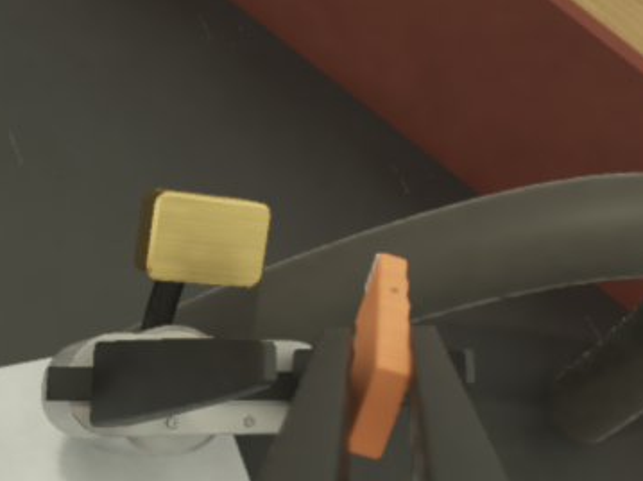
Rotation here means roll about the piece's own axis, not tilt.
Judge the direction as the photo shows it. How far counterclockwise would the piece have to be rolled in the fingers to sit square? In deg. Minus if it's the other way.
19
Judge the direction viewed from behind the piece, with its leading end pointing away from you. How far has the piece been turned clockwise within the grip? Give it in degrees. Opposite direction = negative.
19
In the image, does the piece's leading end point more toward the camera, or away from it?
away
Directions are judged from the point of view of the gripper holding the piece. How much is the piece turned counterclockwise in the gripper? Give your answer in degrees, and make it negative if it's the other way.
-19
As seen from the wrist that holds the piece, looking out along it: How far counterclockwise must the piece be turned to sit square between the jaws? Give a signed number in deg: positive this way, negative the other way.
19
